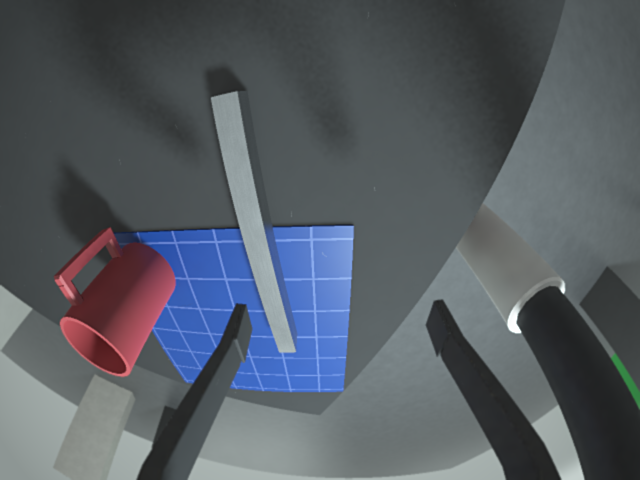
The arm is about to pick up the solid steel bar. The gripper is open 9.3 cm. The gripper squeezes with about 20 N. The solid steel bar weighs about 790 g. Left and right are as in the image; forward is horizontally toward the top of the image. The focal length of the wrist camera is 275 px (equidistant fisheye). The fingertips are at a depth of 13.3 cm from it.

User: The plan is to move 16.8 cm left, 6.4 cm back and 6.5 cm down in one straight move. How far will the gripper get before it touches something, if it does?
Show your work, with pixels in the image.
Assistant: Path of the gripper's tip: (341, 317) to (153, 304)
Height above the table: 9.6 cm to 3.1 cm
After 10.8 cm, a finger hits the mug at (121, 354).
Answer: About 10.8 cm

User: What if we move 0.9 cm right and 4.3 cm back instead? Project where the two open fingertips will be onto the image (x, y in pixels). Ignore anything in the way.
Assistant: (275, 363) and (424, 358)

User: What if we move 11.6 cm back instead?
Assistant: (276, 410) and (389, 407)

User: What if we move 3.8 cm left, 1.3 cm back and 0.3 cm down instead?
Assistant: (192, 324) and (356, 328)

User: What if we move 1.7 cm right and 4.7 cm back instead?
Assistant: (289, 368) and (433, 360)

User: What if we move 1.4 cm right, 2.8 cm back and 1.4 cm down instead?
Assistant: (284, 332) and (431, 327)

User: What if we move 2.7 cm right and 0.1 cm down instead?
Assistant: (302, 317) and (471, 308)
